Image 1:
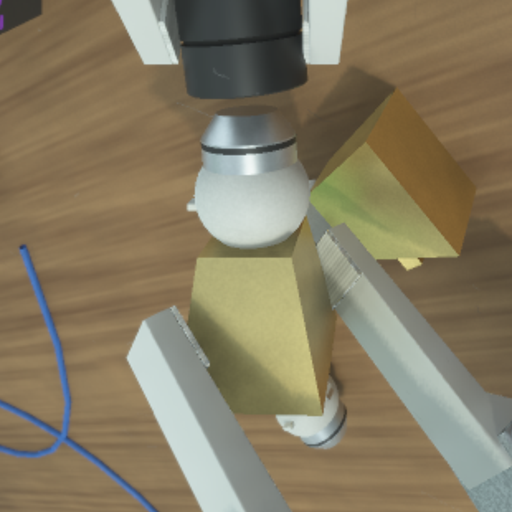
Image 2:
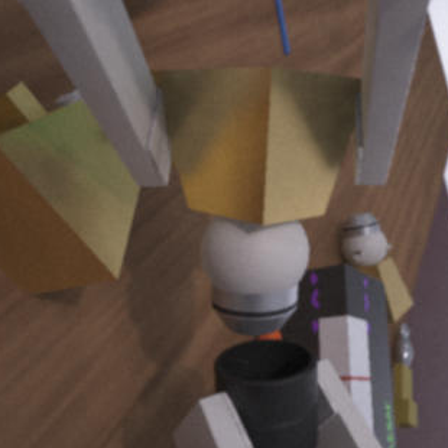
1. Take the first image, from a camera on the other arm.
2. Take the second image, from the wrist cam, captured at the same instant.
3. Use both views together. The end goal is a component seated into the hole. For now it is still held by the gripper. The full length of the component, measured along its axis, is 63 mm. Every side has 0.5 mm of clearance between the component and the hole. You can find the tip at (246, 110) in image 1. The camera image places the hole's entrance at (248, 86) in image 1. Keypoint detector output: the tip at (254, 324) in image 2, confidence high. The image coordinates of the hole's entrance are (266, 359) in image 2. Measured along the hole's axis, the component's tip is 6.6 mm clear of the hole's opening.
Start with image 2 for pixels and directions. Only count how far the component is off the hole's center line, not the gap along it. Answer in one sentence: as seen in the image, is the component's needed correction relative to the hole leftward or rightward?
Its needed correction is rightward.

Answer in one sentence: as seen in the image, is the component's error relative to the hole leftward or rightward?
Its error is leftward.

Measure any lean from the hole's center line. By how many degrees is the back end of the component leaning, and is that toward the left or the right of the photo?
3°, toward the right.

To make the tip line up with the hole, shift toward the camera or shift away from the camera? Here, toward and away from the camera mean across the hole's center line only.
Toward

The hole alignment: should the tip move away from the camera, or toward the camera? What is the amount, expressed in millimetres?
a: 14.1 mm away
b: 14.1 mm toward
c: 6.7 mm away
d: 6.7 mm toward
d
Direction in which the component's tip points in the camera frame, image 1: [-0.05, -0.98, -0.19]
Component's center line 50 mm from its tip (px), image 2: (257, 130)
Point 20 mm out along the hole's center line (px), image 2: (263, 283)
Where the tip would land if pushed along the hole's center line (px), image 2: (255, 348)
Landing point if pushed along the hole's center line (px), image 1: (243, 82)
